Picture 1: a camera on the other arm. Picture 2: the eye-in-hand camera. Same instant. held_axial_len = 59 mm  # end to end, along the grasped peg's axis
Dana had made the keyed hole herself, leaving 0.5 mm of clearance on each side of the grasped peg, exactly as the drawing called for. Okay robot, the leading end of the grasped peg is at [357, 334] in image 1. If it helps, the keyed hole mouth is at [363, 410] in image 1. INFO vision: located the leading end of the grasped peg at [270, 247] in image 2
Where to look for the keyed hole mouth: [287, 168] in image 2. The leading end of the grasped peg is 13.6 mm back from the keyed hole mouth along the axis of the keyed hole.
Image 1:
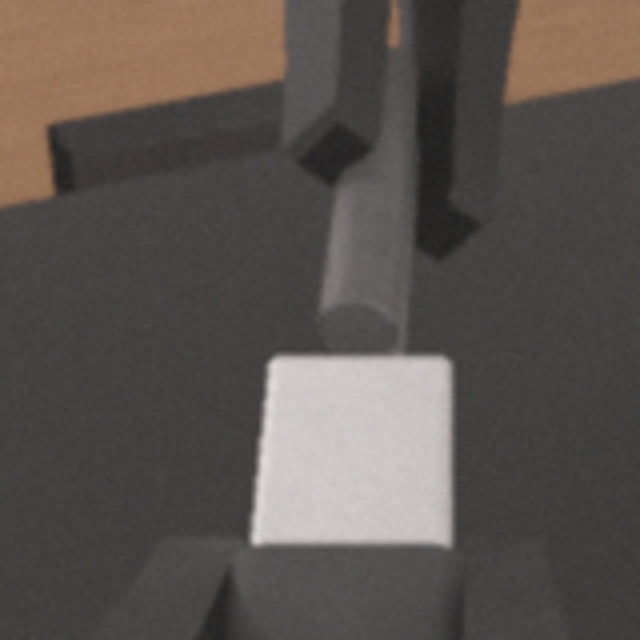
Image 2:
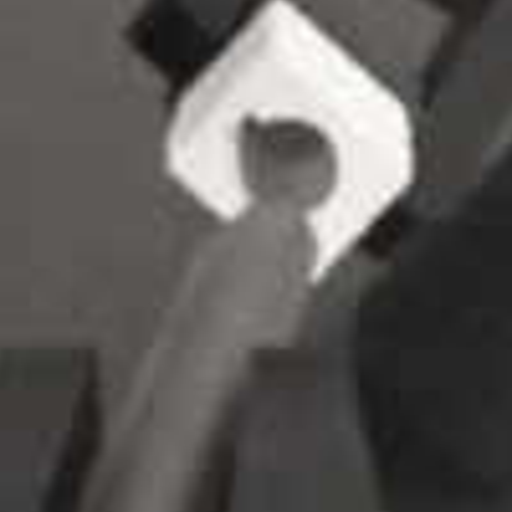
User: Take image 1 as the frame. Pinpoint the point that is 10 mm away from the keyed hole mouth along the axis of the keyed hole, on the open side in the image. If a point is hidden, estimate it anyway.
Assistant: [368, 337]
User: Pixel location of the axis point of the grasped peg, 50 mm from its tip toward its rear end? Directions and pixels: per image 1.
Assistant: [382, 108]
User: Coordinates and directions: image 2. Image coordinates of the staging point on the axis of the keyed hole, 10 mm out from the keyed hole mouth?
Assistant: [284, 198]
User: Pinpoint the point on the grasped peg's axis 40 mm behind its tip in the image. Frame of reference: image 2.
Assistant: [174, 482]
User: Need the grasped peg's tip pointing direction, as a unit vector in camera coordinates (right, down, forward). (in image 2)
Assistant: [0.14, -0.41, 0.90]
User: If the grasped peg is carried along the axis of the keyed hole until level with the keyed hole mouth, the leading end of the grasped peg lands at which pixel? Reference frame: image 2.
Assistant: [275, 204]
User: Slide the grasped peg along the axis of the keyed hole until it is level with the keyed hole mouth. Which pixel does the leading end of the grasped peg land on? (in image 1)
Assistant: [350, 433]
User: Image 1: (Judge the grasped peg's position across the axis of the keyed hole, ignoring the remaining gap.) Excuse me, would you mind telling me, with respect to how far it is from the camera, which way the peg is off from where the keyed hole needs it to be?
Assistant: Too far from the camera
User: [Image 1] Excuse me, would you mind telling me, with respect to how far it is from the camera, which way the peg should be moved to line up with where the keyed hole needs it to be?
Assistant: Nearer the camera
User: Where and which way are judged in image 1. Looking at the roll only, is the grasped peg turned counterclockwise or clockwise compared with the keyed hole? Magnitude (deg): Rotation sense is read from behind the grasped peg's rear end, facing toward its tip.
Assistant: Counterclockwise, 43 degrees
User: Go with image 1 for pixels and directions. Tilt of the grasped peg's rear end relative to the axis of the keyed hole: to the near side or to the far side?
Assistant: Far side
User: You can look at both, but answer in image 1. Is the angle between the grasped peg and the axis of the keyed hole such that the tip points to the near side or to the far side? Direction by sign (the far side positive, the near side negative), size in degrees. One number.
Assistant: -10
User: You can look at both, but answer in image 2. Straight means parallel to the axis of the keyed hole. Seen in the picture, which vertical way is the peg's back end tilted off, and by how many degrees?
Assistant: Down, 7°
